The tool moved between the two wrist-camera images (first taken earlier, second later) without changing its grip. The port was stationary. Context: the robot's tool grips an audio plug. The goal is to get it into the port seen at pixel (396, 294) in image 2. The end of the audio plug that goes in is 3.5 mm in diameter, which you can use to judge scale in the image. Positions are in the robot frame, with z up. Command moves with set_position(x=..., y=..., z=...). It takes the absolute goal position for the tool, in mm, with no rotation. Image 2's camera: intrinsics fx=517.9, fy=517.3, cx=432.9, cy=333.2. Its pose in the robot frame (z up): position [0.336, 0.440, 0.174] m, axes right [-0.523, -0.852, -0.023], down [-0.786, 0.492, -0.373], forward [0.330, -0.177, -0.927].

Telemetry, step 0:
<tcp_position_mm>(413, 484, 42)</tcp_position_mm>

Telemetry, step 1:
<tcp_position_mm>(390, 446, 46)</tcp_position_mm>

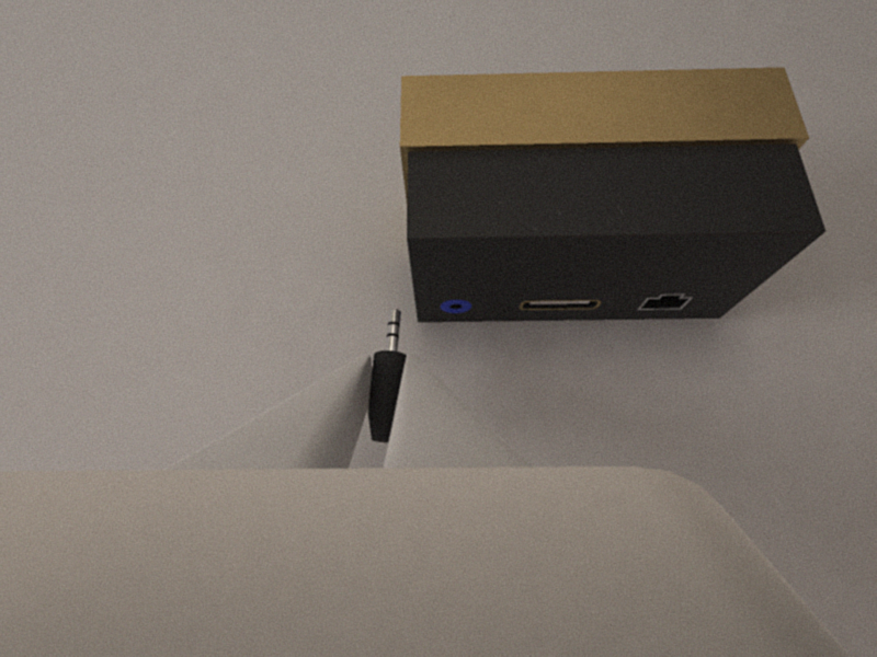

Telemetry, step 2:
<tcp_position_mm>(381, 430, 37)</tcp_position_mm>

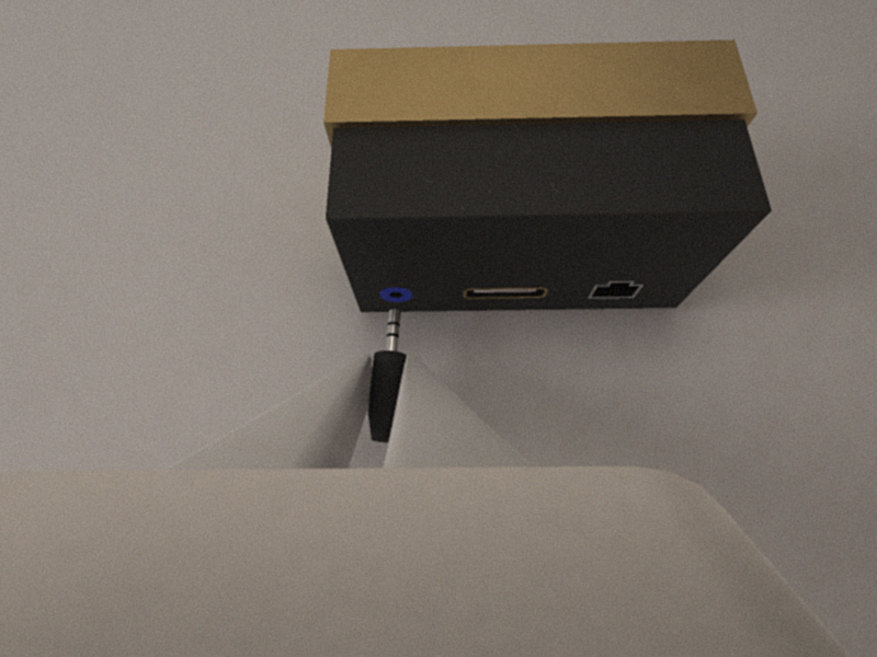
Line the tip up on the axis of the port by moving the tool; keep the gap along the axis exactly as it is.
set_position(x=381, y=430, z=34)
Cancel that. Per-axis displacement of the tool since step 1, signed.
(-9, -16, -9)
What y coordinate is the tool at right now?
430 mm
